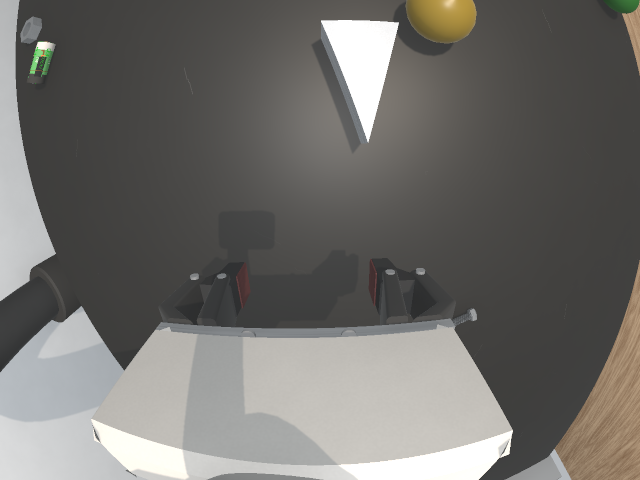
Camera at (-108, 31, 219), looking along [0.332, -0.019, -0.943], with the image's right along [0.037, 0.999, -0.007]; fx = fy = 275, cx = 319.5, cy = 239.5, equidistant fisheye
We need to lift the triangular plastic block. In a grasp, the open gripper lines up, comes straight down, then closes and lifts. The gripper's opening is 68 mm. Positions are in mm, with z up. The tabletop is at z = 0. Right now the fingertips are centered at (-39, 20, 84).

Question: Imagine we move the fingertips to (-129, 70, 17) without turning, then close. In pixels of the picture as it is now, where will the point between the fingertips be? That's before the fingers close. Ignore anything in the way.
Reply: (375, 117)

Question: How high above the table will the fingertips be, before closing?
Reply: 17 mm

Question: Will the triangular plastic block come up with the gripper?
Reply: Yes.

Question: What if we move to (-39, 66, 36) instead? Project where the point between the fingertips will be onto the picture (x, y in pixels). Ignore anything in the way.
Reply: (374, 243)
